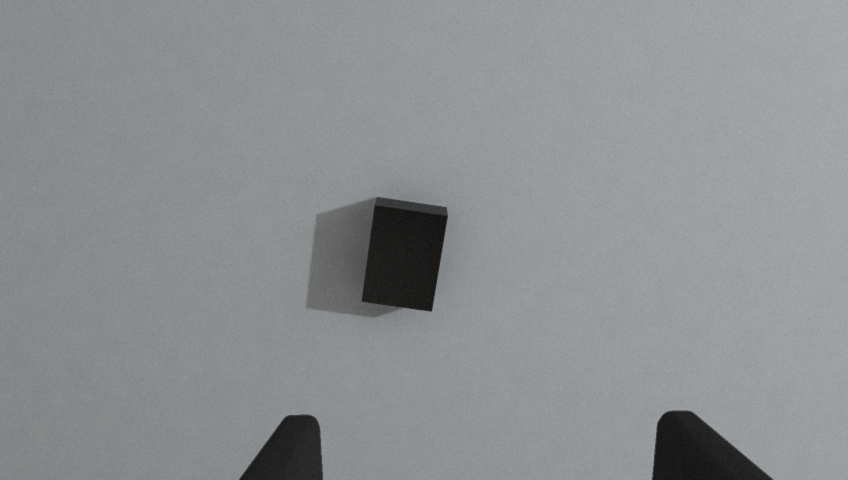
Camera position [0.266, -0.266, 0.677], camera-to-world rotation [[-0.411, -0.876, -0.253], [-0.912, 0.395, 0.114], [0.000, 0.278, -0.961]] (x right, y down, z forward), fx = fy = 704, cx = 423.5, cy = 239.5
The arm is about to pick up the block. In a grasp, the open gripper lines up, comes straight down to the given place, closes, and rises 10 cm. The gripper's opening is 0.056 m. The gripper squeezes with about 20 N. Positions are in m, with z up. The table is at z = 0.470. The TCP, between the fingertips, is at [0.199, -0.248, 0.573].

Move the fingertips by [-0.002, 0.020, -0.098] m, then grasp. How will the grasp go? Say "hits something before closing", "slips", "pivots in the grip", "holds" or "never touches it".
holds
